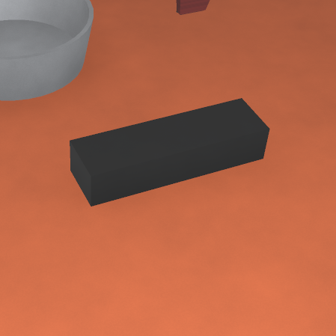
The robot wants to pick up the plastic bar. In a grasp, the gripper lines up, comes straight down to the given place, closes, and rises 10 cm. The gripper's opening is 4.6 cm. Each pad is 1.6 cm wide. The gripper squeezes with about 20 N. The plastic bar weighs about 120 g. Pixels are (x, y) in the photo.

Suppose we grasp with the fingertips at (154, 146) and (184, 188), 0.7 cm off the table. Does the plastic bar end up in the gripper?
No.
